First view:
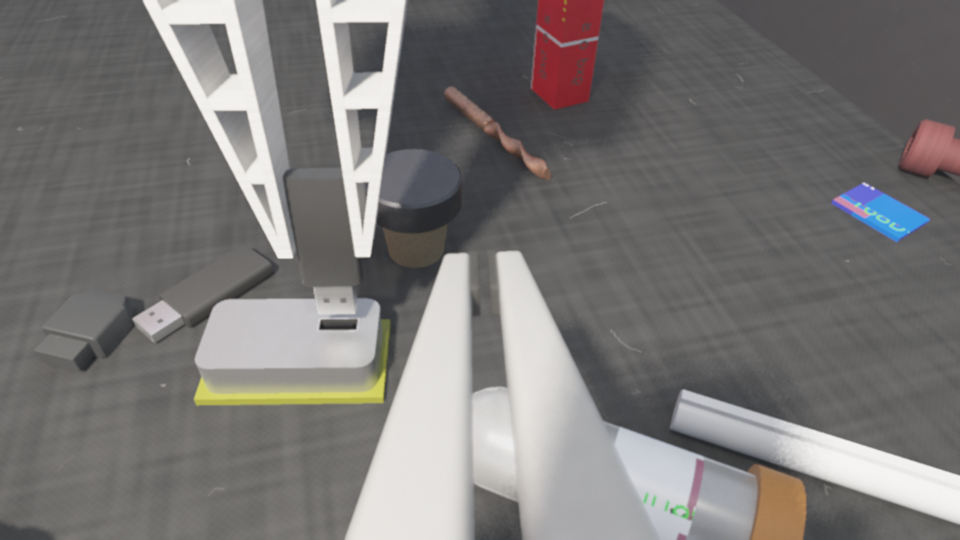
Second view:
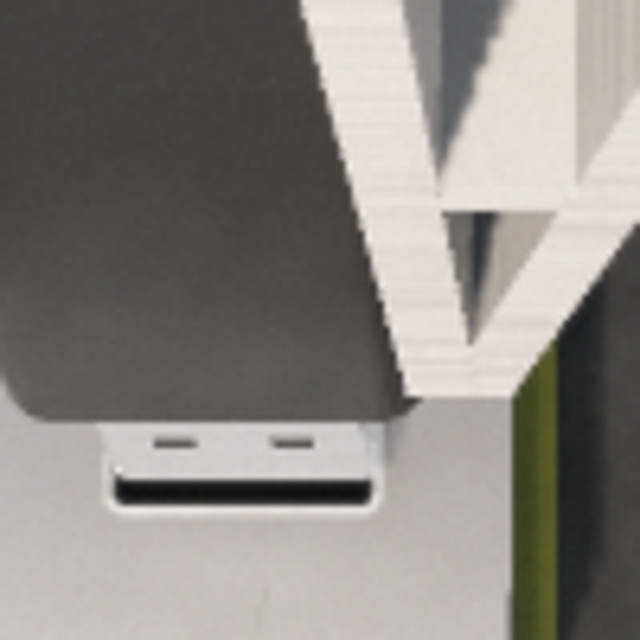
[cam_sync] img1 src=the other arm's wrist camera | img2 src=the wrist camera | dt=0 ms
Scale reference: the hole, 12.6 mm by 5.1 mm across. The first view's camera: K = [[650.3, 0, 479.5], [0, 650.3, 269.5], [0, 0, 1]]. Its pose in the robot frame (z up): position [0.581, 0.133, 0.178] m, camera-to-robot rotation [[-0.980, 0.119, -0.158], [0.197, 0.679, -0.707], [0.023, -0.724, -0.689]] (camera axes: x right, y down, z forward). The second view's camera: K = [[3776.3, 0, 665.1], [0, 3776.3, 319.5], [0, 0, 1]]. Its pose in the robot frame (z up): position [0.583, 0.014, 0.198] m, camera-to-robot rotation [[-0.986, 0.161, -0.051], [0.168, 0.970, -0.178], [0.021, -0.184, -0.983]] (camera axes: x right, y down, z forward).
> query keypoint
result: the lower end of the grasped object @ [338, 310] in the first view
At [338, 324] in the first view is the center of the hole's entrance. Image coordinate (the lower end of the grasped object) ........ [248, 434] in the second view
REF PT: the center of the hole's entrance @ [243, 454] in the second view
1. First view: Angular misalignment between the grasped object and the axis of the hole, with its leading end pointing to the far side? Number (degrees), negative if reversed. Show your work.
Leading end at [338, 310]
30 mm back along its center line: [325, 231]
If it were straight, that would be at [325, 240]
The difference has a component of 10.1 px to the far side
At about 2.18 px/mm, that's 10.1 / 2.18 = 4.6 mm
Its rear end leans asin(4.6 / 30) = 9° that way, so its leading end points to the near side
Final answer: -9
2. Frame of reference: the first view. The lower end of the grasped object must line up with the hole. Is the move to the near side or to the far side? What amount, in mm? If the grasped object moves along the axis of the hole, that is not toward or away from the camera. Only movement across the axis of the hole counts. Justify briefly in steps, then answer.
Leading end at [338, 310], hole at [338, 324]
Gap along the axis ≈ 6.9 mm
Pushed straight in, it lands at [340, 324]
Its miss has a component of 0.6 px to the near side
Scale that way ≈ 2.23 px/mm
Offset = 0.6 / 2.23 = 0.3 mm
Final answer: 0.3 mm to the far side
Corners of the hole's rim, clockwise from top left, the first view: [320, 319], [358, 318], [356, 330], [318, 330]
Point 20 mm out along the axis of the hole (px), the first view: [330, 281]
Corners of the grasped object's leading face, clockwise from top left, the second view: [122, 388], [377, 388], [375, 480], [117, 480]
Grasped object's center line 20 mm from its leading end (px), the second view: [198, 287]
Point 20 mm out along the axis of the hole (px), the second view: [202, 385]
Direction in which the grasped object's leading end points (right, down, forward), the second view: [0.00, 0.33, 0.94]
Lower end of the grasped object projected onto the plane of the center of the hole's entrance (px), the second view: [260, 456]
